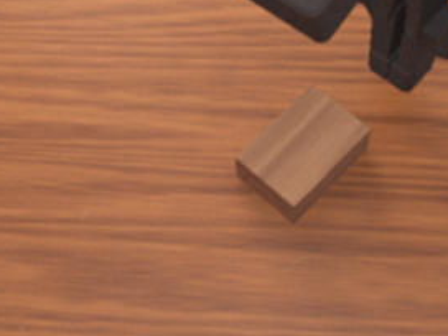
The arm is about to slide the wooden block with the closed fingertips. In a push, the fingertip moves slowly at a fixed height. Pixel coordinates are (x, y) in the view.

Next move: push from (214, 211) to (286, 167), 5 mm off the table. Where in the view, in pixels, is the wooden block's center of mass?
(303, 153)

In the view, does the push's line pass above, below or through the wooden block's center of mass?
Through it

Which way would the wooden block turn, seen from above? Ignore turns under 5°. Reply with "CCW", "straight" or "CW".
straight
